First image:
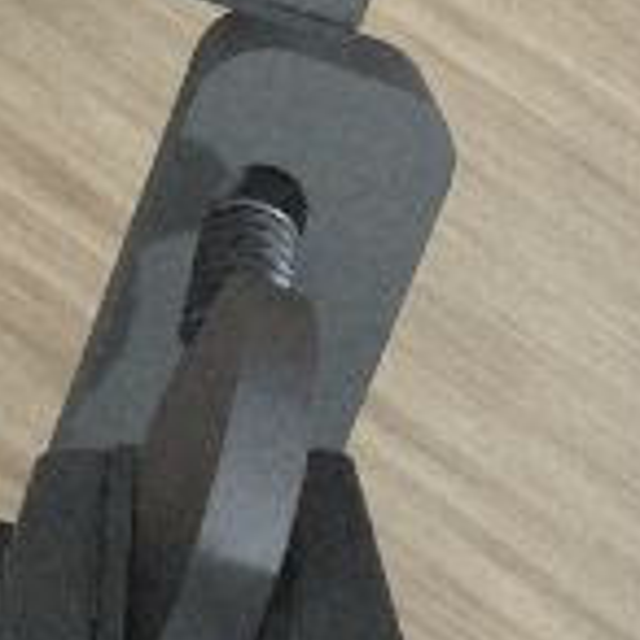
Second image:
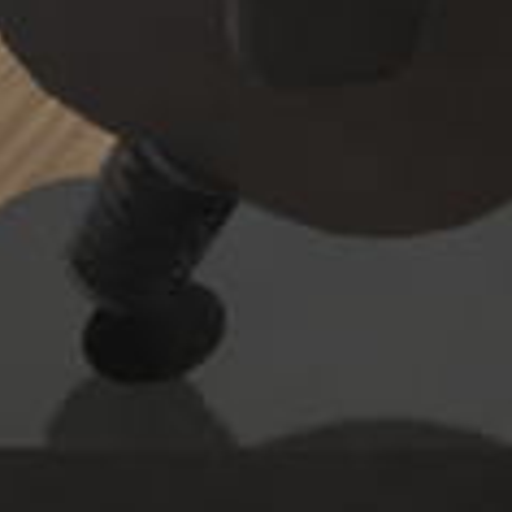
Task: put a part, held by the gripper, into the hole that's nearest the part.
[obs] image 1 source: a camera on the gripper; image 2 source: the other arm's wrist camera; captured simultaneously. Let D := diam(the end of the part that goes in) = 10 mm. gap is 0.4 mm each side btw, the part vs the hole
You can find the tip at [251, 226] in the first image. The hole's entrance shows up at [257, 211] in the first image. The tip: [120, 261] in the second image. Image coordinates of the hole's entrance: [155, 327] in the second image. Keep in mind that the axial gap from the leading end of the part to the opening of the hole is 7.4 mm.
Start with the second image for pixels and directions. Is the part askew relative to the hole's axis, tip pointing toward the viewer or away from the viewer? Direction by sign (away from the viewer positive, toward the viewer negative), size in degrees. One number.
11
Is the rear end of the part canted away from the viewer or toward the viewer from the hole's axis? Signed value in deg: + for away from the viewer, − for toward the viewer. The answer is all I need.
-11
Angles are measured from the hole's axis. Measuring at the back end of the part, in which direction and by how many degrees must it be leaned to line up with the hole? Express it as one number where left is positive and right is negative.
+29°
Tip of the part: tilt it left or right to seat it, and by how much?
Right by 29°
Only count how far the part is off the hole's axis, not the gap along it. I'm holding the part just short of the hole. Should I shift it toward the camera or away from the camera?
I should shift it away from the camera.
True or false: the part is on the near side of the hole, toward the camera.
True
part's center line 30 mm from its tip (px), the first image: [187, 548]
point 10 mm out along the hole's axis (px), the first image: [262, 259]
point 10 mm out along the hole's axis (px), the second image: [146, 216]
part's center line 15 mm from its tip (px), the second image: [216, 112]
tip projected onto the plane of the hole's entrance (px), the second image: [127, 343]
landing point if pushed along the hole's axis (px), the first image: [249, 192]
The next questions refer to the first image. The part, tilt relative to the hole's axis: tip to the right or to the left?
right
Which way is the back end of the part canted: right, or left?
It's canted left.
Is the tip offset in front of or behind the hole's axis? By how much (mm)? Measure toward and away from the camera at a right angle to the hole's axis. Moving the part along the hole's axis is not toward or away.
in front, 2.3 mm
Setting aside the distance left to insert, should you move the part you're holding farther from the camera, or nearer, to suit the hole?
Farther
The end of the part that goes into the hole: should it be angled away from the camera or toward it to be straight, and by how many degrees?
Away from the camera, 28°
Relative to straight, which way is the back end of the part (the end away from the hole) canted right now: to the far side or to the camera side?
Far side
